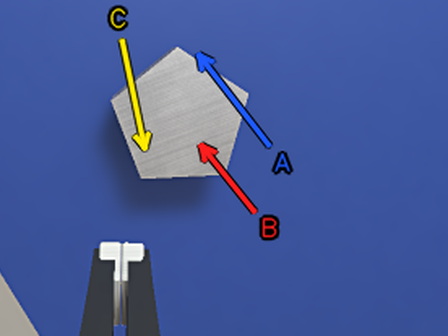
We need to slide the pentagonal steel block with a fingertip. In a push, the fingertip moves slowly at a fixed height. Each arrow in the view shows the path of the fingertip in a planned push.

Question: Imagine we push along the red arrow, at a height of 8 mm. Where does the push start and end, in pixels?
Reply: From (253, 211) to (201, 145)

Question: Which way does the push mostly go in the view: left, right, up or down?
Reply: up

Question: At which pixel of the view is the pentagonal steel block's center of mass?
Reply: (177, 115)

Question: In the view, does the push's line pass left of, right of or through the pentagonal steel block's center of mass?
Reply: Through it

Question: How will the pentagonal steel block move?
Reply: It slides along with almost no turn.
